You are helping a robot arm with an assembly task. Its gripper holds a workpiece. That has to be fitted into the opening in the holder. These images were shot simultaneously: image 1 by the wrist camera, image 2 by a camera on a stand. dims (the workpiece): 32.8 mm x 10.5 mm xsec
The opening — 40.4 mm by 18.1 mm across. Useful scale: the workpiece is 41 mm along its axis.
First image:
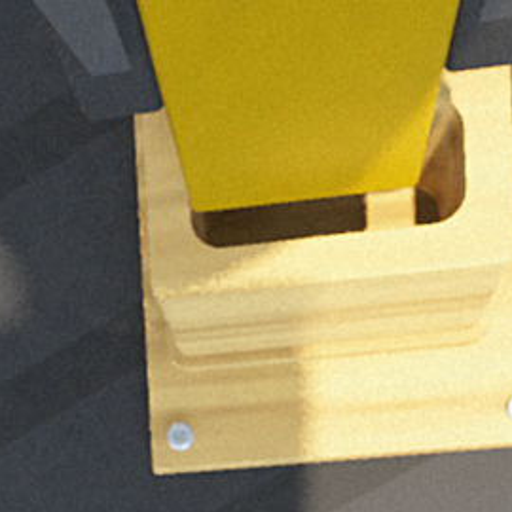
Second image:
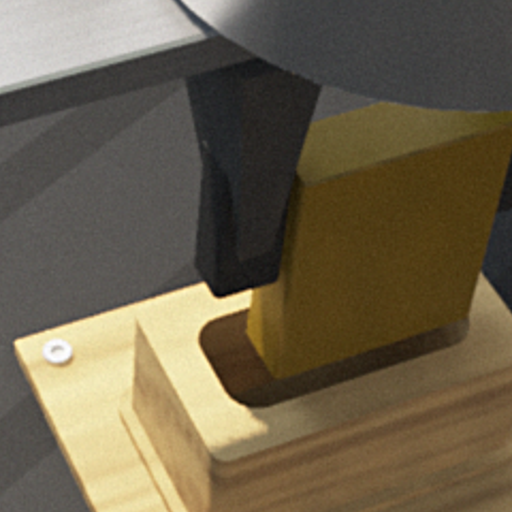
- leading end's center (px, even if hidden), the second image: (358, 324)
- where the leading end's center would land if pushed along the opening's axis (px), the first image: (301, 169)
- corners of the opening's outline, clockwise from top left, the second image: (186, 326), (422, 252), (482, 336), (238, 417)
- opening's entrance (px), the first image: (324, 173)

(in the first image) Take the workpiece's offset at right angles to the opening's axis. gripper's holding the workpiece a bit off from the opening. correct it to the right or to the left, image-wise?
to the right

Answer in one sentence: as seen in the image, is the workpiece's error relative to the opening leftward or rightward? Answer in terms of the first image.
Its error is leftward.
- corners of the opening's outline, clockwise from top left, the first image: (185, 128), (463, 92), (468, 221), (191, 251)
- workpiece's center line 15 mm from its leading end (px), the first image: (300, 87)
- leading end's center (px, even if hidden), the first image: (301, 164)
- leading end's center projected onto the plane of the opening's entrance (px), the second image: (357, 329)
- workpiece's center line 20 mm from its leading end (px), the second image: (375, 234)
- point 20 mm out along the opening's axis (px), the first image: (327, 69)
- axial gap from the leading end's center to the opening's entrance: 1 mm
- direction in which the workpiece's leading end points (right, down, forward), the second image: [-0.01, 0.69, 0.72]
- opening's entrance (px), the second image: (334, 331)
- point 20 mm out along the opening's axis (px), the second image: (350, 241)

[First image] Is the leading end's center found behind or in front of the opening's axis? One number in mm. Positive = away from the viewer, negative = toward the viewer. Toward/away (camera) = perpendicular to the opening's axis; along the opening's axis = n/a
1

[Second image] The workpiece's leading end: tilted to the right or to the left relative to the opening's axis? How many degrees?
0 degrees
